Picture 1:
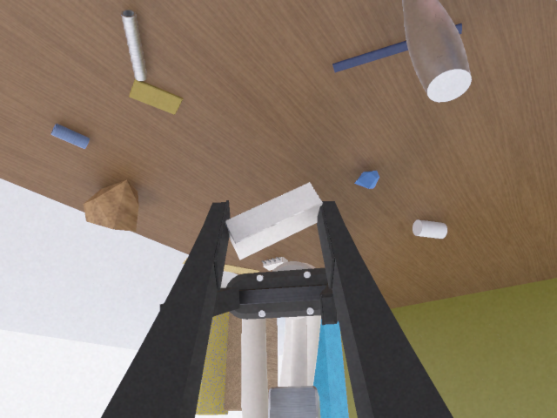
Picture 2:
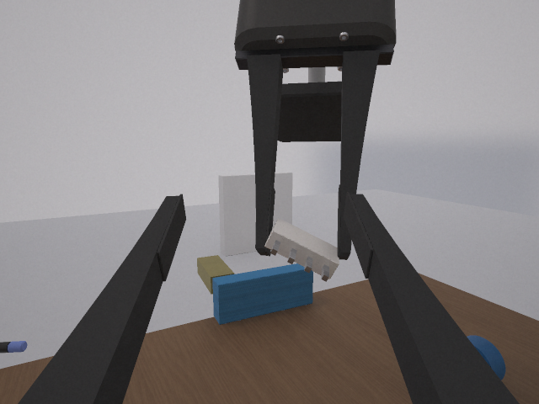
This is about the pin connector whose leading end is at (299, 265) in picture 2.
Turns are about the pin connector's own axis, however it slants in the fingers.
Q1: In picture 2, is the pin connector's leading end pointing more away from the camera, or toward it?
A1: Toward

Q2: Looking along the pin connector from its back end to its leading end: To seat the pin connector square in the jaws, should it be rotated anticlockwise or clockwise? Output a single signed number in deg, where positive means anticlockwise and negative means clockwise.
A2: -26.4
